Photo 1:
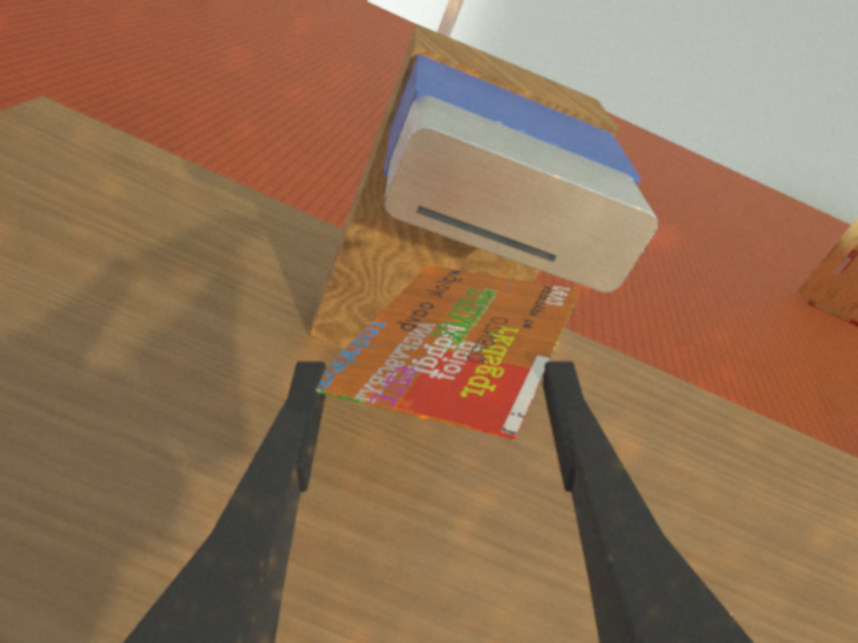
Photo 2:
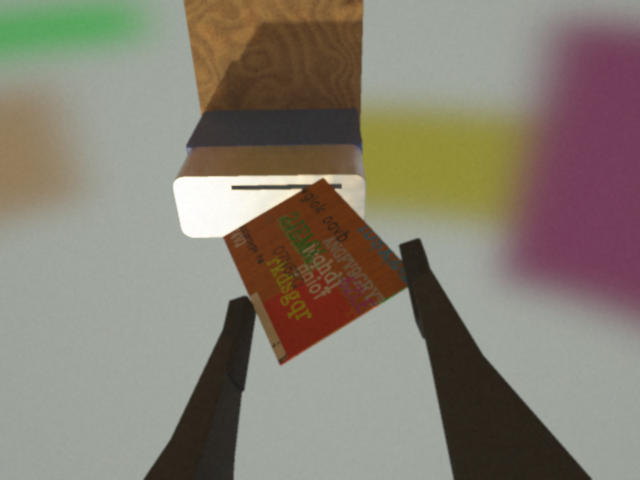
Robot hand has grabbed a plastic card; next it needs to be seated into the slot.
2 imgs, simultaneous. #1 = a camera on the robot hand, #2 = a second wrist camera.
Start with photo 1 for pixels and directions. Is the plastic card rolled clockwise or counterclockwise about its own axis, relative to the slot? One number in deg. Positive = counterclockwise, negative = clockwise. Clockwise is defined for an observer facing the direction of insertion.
21.5
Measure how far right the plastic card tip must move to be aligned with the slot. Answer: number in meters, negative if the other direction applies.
-0.002
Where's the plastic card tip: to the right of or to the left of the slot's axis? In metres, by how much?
0.002 m right
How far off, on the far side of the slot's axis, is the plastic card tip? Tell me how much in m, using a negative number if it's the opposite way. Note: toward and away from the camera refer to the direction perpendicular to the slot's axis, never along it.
0.005
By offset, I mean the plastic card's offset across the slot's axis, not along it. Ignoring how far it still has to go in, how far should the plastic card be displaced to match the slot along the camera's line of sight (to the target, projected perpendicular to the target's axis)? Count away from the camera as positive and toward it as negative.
-5 mm
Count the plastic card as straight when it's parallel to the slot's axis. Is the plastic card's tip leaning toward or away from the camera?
It's leaning away from the camera.
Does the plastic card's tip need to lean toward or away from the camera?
It needs to lean toward the camera.
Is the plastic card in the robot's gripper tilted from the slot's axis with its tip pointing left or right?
right
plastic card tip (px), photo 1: [501, 278]
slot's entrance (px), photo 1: [487, 234]
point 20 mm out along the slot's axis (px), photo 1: [491, 260]
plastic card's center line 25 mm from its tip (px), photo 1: [479, 308]
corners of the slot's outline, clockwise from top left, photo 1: [418, 205], [557, 255], [553, 262], [415, 212]
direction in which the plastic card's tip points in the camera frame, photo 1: [0.35, -0.43, 0.83]
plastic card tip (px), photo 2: [273, 207]
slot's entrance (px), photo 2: [286, 187]
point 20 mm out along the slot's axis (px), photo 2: [284, 207]
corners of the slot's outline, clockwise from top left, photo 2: [230, 185], [342, 183], [342, 188], [231, 190]
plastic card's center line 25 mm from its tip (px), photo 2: [291, 233]
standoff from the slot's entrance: 0.025 m
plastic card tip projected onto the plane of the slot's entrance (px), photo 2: [277, 182]
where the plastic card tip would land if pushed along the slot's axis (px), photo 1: [495, 244]
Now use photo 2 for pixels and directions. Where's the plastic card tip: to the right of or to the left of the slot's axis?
left
